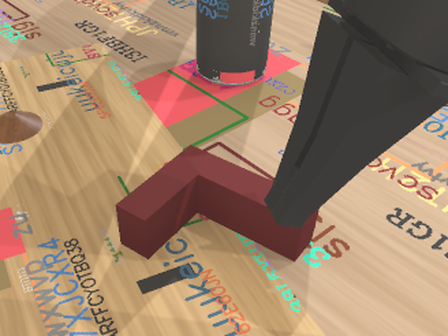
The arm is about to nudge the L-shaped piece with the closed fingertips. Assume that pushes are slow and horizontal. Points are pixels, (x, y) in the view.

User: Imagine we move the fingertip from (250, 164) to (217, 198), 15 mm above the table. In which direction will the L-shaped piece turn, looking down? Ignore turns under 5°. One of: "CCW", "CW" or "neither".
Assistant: neither
